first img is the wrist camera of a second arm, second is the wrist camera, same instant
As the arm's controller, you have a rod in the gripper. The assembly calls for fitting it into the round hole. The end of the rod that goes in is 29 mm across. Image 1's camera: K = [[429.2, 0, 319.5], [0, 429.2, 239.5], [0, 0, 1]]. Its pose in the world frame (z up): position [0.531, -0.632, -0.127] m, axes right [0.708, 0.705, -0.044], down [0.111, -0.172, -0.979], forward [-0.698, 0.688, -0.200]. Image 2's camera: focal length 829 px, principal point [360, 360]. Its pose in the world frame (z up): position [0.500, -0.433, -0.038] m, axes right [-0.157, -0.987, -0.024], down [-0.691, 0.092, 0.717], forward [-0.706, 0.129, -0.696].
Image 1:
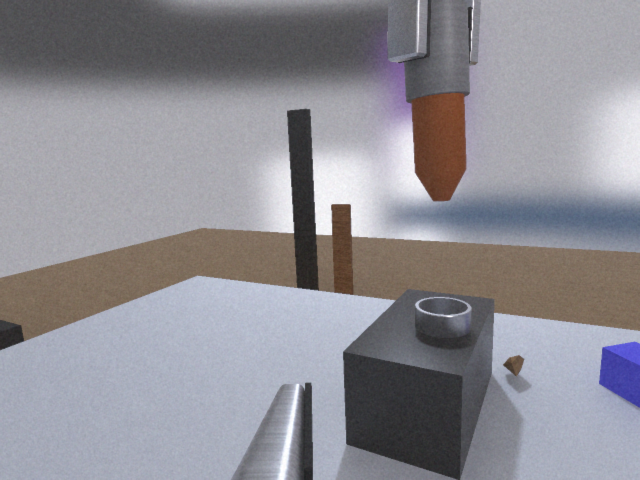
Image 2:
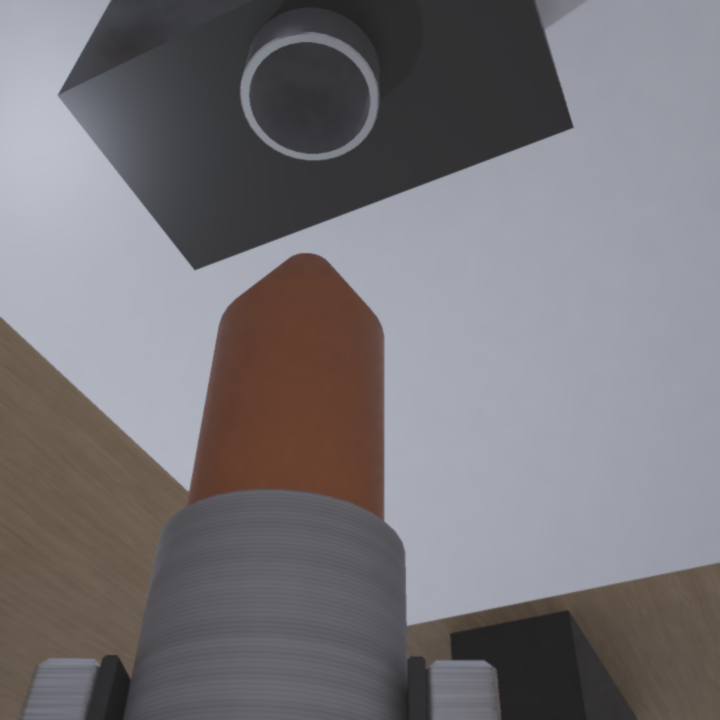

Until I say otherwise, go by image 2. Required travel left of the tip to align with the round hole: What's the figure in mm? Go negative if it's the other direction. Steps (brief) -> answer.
Tip at [307, 271], round hole at [309, 100]
Gap along the axis ≈ 66.4 mm
Pushed straight in, it lands at [326, 96]
Its miss has a component of 15.7 px right
Scale that way ≈ 4.11 px/mm
Offset = 15.7 / 4.11 = 3.8 mm
Final answer: +3.8

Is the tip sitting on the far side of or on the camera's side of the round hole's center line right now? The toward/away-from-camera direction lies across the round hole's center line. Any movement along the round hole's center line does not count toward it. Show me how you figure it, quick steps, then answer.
Image 2: tip at [307, 271], round hole at [309, 100]
Image 1: tip at [441, 200], round hole at [442, 305]
Let g be the gap along the axis, d the offset away from image 2's camera, and s the offset to the right in image 2
s ≈ 3.8 mm
In image 2 it looks 30.5 mm out along the axis: 0.48 g + 0.88 d - 0.02 s = 30.5
In image 1 it looks 60.9 mm out along the axis: 0.94 g + 0.25 d - 0.24 s = 60.9
Solving: g = 66.1 mm, d = -1.3 mm
Final answer: camera's side

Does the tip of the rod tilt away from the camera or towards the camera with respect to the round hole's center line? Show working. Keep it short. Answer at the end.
If it were straight, the rod would be seen about 40° from end-on
It's seen about 43° from end-on
Its back end leans 43 - 40 = 3° away from the camera, so its tip points towards the camera
Final answer: towards

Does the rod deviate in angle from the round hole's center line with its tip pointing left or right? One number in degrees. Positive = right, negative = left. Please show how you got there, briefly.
Tip at [307, 271]
50 mm back along its center line: [287, 503]
If it were straight, that would be at [284, 491]
The difference has a component of 4.5 px right
At about 6.79 px/mm, that's 4.5 / 6.79 = 0.7 mm
Its back end leans asin(0.7 / 50) = 1° that way, so its tip points left
Final answer: -1
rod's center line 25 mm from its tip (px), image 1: [439, 157]
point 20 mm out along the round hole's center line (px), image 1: [443, 275]
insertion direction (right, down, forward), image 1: [0.04, 0.98, 0.20]
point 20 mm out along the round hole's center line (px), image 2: [304, 144]
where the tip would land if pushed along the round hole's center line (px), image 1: [440, 308]
